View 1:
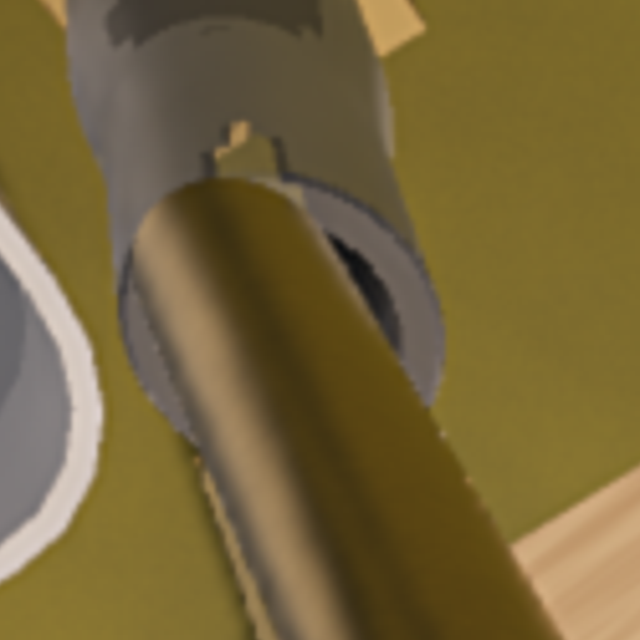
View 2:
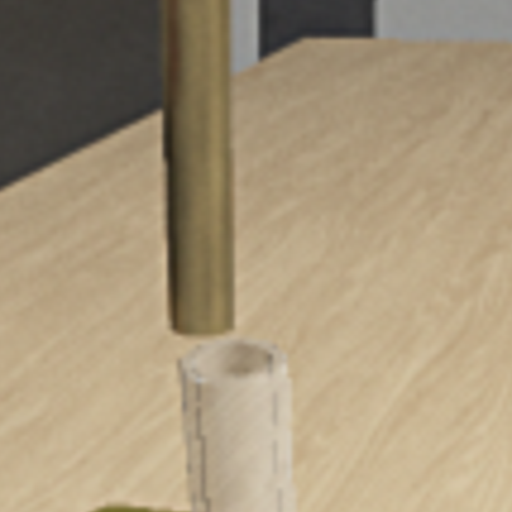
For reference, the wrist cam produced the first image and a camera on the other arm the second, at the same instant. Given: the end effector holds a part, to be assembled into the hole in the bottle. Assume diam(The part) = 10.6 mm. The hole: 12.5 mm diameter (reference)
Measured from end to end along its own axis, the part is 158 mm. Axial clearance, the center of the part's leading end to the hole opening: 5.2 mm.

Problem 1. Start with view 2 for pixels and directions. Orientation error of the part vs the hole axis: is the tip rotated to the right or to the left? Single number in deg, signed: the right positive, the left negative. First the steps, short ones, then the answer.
Tip at [202, 326]
30 mm back along its center line: [198, 136]
If it were straight, that would be at [188, 141]
The difference has a component of 9.8 px to the right
At about 6.65 px/mm, that's 9.8 / 6.65 = 1.5 mm
Its rear end leans asin(1.5 / 30) = 3° that way, so its tip points to the left
Answer: -3
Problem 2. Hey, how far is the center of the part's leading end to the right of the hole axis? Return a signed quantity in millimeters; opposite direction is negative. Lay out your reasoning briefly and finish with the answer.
Tip at [202, 326], hole at [233, 359]
Gap along the axis ≈ 5.2 mm
Pushed straight in, it lands at [204, 355]
Its miss has a component of 28.6 px to the left
Scale that way ≈ 6.25 px/mm
Offset = 28.6 / 6.25 = 4.6 mm
Answer: -4.6
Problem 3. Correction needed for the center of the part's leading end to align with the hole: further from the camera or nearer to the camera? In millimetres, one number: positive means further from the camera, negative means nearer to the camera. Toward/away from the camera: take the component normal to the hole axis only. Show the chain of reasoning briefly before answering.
View 2: tip at [202, 326], hole at [233, 359]
View 1: tip at [238, 279], hole at [286, 332]
Let g be the gap along the axis, d the offset away from view 2's camera, and s the offset to the right in view 2
s ≈ -4.6 mm
In view 2 it looks 5.5 mm out along the axis: 0.91 g + 0.42 d = 5.5
In view 1 it looks -2.8 mm out along the axis: 0.31 g - 0.67 d + 0.67 s = -2.8
Solving: g = 5.1 mm, d = 2.0 mm
Answer: -2.0
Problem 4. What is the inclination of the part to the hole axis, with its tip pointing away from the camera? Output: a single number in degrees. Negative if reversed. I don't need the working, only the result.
-4
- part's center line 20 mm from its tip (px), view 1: [297, 397]
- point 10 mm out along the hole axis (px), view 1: [299, 392]
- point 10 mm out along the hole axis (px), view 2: [229, 300]
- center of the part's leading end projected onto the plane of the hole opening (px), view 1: [232, 250]
